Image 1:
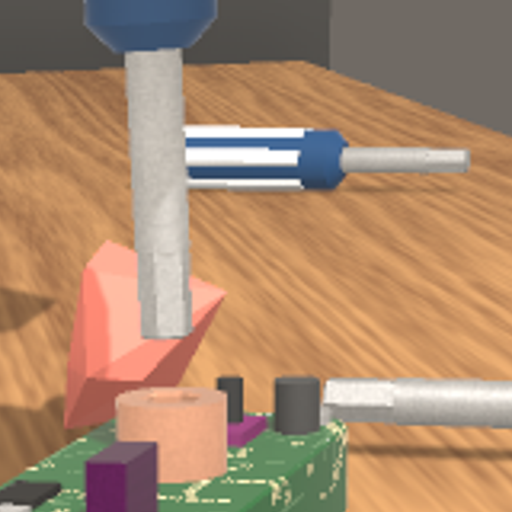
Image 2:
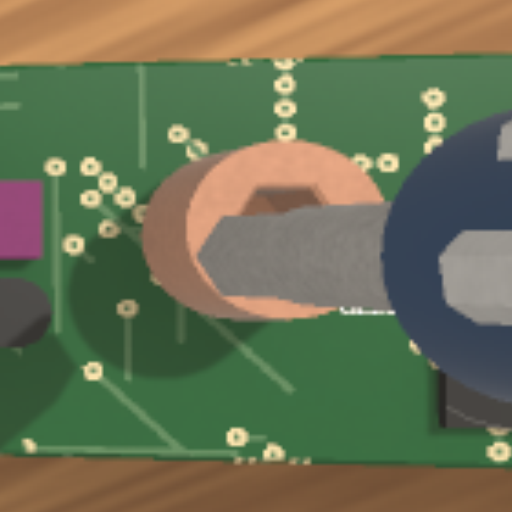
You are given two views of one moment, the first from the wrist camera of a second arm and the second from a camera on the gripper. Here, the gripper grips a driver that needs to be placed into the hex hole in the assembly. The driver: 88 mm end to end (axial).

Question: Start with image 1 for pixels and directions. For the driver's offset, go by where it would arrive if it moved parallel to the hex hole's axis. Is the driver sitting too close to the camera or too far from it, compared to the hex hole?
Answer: Too far
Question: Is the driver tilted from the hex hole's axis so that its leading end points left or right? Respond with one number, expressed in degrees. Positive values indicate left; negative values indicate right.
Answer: -2
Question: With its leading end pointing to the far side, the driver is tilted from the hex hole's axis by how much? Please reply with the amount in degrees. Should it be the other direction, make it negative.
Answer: -1
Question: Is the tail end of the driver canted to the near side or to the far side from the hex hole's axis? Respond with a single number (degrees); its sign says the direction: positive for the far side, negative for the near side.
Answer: 1
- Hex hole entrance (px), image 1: (171, 397)
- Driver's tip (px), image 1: (166, 336)
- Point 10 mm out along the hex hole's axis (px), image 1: (170, 310)
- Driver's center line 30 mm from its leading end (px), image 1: (153, 68)
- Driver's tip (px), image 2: (244, 256)
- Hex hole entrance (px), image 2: (286, 229)
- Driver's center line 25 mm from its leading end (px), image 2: (443, 256)
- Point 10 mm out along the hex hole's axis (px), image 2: (356, 221)
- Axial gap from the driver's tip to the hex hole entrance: 6.0 mm
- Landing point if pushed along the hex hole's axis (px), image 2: (208, 259)
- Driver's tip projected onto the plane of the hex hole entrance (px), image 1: (167, 388)
